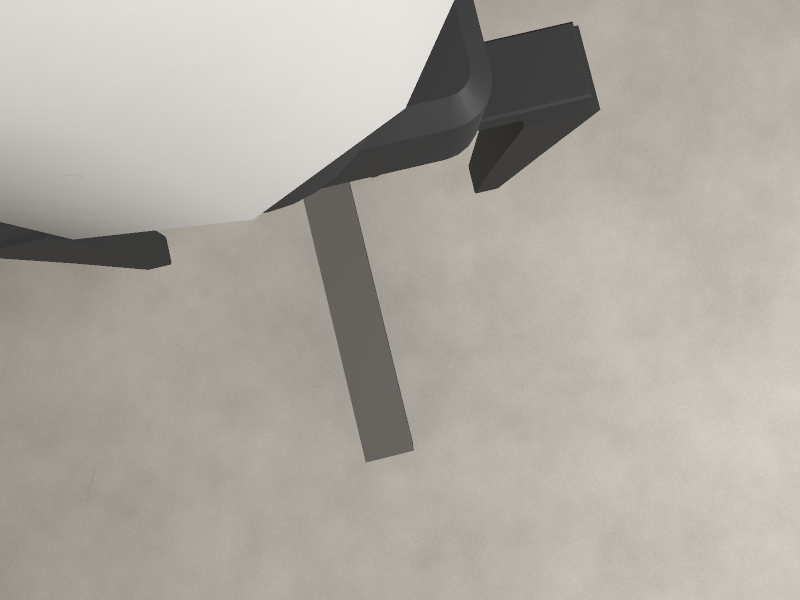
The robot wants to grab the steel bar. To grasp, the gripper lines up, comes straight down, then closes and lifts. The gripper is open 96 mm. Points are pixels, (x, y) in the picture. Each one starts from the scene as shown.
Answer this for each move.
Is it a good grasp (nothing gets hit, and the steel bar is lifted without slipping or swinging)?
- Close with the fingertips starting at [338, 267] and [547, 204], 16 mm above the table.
No.
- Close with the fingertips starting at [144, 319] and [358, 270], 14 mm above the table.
No.
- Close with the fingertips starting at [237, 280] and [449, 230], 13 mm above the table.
Yes.
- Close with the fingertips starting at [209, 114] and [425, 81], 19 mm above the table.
No.
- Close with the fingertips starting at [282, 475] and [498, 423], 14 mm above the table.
No.
